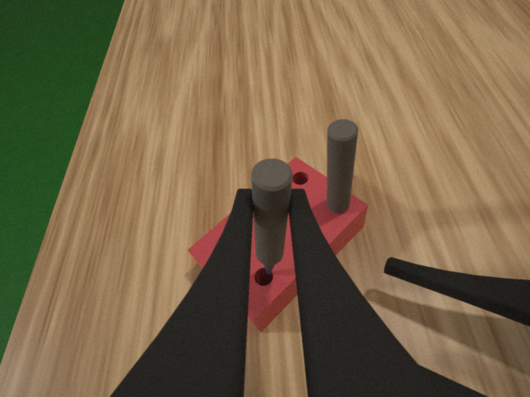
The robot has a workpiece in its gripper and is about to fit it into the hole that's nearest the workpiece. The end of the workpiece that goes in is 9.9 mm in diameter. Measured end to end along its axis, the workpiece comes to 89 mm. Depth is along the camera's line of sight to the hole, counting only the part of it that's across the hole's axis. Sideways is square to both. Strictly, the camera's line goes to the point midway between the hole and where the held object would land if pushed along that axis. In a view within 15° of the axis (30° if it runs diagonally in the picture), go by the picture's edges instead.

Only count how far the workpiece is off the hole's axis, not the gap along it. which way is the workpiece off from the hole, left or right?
right

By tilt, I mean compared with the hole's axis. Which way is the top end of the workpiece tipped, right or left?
It's tipped right.

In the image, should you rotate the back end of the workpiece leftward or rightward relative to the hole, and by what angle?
Leftward, 8°

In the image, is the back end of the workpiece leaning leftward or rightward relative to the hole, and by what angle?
Rightward, 8°

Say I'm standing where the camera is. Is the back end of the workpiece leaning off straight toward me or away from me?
Toward

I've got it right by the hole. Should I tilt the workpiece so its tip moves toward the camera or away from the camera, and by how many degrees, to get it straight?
Tip toward the camera, 4°

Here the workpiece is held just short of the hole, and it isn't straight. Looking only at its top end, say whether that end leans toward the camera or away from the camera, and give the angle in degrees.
Toward the camera, 4°
